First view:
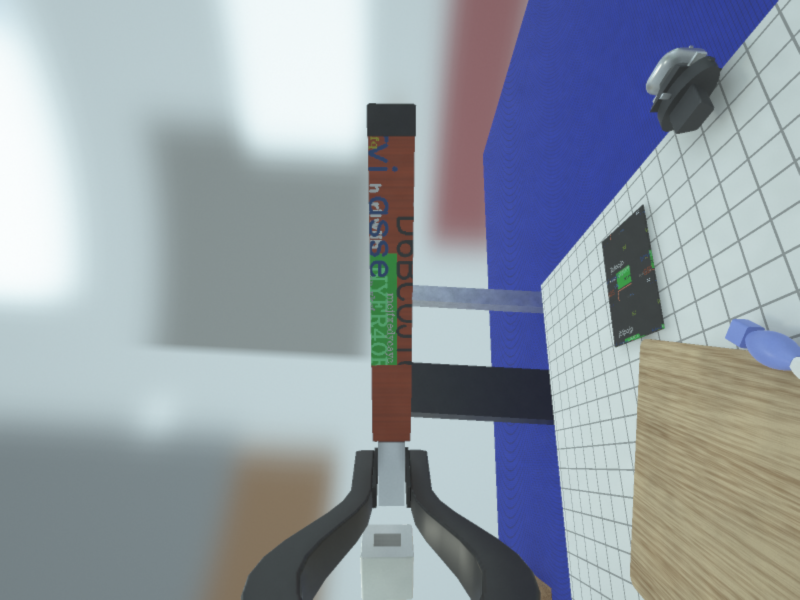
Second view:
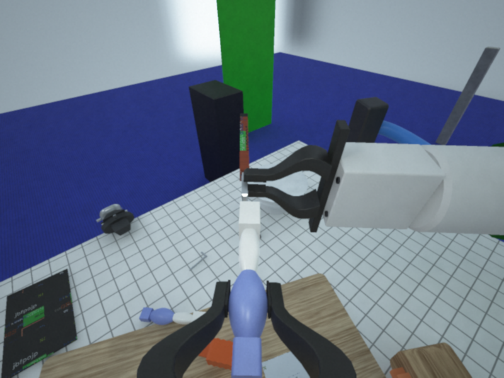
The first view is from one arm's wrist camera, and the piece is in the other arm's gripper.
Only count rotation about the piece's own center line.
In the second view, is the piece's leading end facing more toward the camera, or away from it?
away
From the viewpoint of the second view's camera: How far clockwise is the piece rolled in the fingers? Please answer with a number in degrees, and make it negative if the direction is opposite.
0.0
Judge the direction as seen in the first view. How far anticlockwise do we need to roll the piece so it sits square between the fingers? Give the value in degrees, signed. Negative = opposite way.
0.0
